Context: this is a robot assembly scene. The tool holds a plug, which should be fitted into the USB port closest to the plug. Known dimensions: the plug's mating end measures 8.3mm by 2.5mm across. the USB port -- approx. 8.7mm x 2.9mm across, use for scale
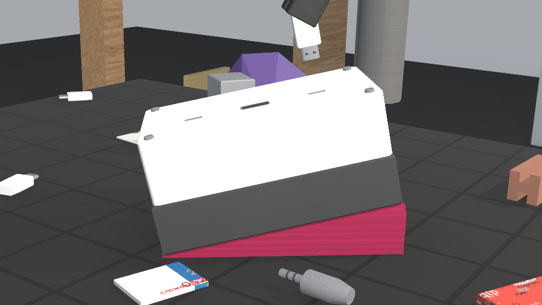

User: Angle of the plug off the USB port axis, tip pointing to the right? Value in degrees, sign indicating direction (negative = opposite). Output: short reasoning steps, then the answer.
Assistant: Tip at x=311, y=59
10 mm back along its center line: x=307, y=38
If it were straight, that would be at x=307, y=38
The difference has a component of 0.1 px to the right
At about 2.16 px/mm, that's 0.1 / 2.16 = 0.0 mm
Its tail end leans asin(0.0 / 10) = 0° that way
=> 0
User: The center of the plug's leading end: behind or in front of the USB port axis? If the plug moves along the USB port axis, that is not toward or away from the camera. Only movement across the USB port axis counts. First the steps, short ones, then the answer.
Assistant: Tip at x=311, y=59, USB port at x=316, y=92
Gap along the axis ≈ 15.1 mm
Pushed straight in, it lands at x=316, y=90
Its miss has a component of 2.1 px away from the viewer
Scale that way ≈ 0.5 px/mm
Offset = 2.1 / 0.5 = 4.2 mm
=> behind
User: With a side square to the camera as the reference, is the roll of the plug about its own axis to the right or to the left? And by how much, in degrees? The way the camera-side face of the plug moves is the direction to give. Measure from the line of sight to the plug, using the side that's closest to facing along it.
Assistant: right, 6°
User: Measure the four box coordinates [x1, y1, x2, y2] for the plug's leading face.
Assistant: [302, 57, 319, 61]
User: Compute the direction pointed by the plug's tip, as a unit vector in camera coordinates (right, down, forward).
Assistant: [0.19, 0.91, 0.36]
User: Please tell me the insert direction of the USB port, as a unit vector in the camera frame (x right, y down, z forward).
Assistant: [0.19, 0.93, 0.30]
